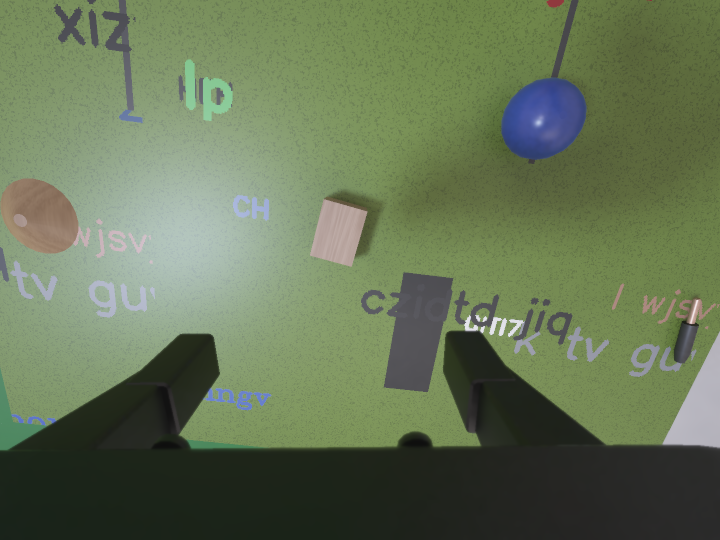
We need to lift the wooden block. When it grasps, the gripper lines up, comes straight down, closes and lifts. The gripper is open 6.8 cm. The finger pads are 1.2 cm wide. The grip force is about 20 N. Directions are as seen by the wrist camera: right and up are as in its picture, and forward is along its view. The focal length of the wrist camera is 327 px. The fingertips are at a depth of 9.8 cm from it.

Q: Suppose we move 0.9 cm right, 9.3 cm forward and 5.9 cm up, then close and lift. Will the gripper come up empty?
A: No.

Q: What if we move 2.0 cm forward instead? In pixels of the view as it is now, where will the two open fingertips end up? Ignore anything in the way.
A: (242, 341) and (430, 338)

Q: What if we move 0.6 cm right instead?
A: (236, 355) and (462, 352)

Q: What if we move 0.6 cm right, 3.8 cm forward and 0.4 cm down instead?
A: (271, 342) and (434, 340)
